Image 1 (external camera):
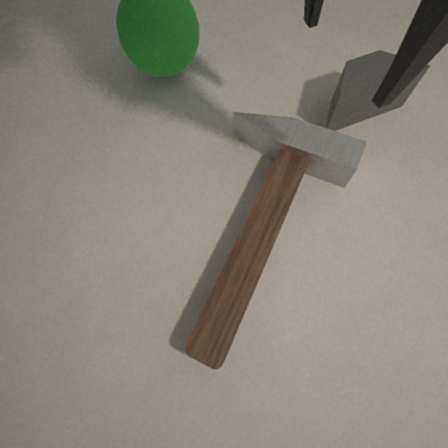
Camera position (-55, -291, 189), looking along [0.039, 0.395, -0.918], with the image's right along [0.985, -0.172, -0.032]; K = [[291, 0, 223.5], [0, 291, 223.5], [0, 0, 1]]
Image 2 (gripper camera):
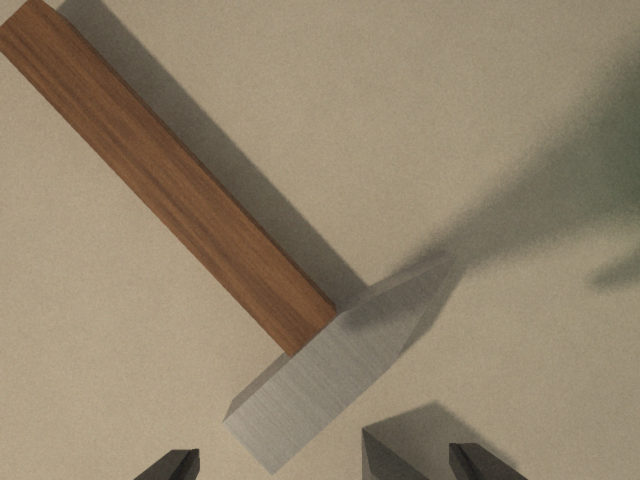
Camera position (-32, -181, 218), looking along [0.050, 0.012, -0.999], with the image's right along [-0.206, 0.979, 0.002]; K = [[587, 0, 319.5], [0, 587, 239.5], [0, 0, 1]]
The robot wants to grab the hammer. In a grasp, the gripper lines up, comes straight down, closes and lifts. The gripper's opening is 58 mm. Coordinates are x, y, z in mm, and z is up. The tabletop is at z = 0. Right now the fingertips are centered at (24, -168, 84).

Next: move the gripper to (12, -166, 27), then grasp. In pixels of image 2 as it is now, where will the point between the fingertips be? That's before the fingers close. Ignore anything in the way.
(336, 350)

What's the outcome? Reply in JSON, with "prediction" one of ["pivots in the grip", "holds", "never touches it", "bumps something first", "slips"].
{"prediction": "never touches it"}
